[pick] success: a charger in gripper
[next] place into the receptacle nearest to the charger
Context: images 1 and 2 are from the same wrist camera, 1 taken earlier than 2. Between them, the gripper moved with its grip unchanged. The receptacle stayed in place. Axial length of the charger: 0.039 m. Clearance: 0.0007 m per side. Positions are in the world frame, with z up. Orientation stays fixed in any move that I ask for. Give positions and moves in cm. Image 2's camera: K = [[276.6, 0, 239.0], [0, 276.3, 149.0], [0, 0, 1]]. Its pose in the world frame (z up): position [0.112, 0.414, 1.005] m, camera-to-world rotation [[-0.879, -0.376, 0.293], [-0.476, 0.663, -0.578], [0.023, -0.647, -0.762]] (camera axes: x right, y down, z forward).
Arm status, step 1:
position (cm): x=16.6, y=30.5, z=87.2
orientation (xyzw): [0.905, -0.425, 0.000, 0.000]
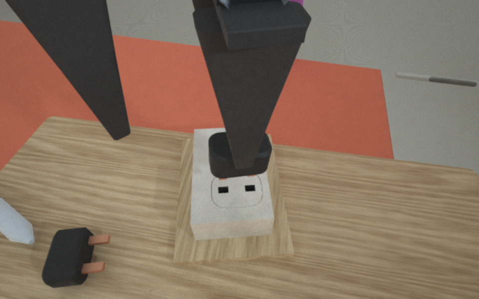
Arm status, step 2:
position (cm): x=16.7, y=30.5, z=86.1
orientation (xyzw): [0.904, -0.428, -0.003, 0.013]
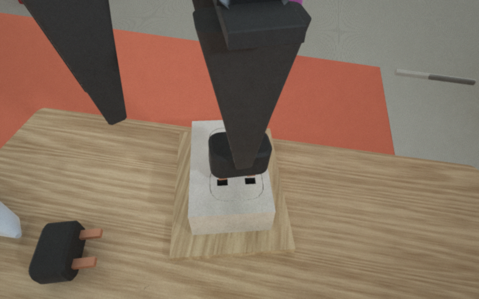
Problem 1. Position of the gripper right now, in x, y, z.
x=16.7, y=30.5, z=86.1

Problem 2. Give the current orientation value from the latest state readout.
[0.904, -0.428, -0.003, 0.013]
